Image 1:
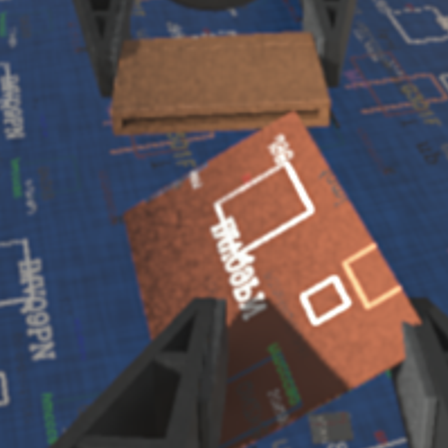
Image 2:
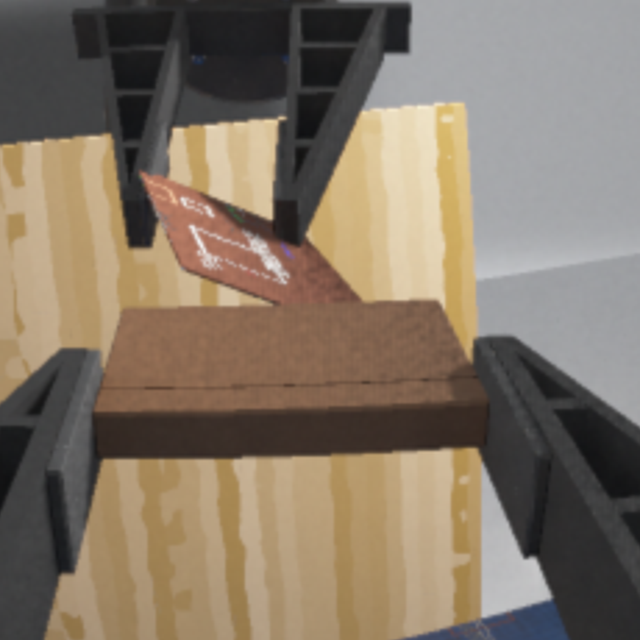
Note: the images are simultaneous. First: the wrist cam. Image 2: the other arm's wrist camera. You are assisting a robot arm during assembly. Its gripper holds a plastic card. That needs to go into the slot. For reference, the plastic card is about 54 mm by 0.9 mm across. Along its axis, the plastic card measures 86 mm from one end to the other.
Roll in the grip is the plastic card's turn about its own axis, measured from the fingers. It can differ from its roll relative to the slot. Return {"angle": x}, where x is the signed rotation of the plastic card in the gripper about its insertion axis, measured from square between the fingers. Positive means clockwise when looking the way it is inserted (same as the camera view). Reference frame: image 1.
{"angle": -27}
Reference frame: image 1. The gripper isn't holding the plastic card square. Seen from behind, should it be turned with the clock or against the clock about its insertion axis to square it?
It should be turned with the clock.
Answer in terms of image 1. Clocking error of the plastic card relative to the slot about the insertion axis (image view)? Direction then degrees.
CCW 27 deg
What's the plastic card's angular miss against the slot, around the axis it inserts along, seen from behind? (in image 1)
27 degrees counterclockwise
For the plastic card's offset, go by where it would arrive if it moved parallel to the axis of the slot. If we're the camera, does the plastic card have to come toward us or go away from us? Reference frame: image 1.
toward us
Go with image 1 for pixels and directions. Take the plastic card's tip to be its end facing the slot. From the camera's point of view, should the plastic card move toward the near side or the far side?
Toward the near side.
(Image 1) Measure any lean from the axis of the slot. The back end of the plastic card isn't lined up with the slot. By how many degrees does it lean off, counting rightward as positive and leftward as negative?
+12°
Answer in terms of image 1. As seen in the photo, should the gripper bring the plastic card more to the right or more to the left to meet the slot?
It should bring it more to the right.
